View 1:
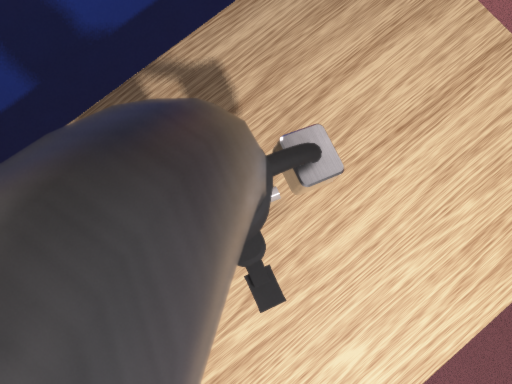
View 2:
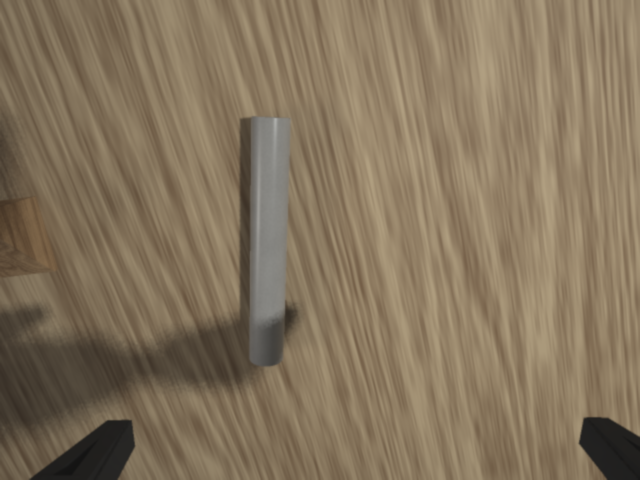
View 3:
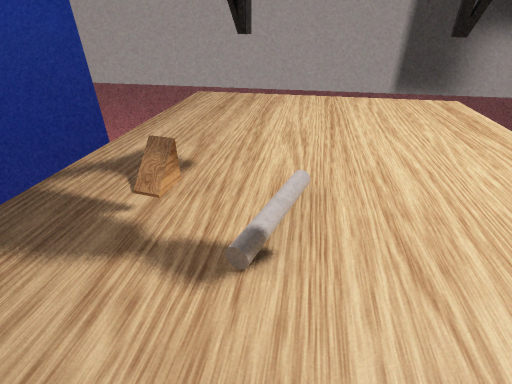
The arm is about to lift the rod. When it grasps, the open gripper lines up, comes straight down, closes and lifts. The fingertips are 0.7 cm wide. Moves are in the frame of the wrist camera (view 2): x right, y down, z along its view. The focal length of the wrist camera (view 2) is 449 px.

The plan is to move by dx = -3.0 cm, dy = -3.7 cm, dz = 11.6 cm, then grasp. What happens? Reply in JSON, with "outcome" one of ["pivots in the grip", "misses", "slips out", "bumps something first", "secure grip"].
{"outcome": "secure grip"}
